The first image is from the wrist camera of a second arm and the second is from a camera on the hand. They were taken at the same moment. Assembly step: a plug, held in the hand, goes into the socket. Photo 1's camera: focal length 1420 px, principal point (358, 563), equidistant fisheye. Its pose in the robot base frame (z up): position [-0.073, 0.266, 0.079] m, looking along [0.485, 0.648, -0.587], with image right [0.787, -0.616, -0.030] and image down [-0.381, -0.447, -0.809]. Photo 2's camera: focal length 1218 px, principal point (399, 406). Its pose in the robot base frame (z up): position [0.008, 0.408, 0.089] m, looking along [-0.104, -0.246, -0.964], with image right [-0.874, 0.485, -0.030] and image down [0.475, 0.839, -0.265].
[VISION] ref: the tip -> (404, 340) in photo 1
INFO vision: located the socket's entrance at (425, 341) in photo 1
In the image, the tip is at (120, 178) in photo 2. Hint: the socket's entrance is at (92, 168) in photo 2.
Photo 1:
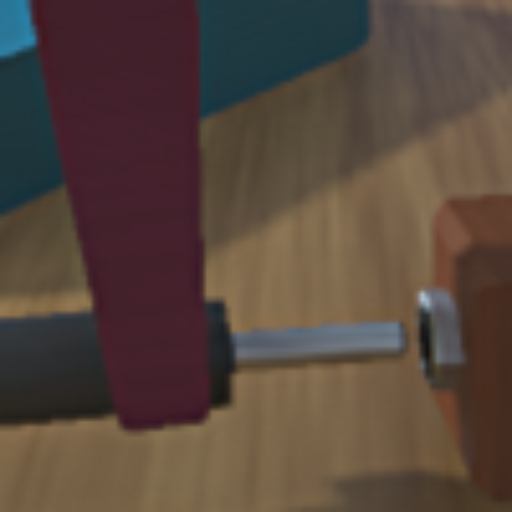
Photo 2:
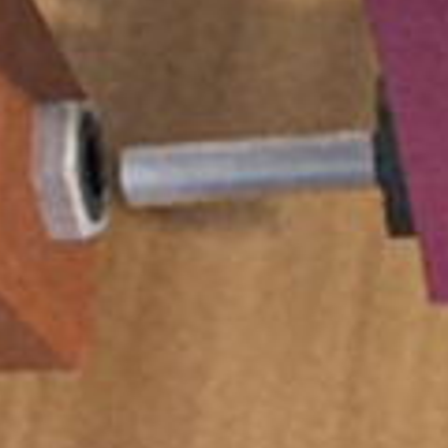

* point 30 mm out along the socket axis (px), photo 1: (127, 375)
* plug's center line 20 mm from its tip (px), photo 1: (206, 355)
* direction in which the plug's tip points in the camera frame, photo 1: [0.98, -0.10, 0.17]
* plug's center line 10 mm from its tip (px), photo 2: (266, 167)
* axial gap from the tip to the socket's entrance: 2.0 mm
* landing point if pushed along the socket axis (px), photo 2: (91, 179)
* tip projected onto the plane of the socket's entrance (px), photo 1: (423, 338)

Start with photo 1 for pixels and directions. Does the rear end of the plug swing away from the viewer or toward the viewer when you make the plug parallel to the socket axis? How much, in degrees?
2° away

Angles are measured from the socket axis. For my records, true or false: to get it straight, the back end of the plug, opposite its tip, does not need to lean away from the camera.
False

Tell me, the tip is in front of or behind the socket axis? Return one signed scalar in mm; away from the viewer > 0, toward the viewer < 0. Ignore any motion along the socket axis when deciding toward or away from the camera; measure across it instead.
0.7

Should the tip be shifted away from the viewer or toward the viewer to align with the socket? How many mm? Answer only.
0.7 mm toward
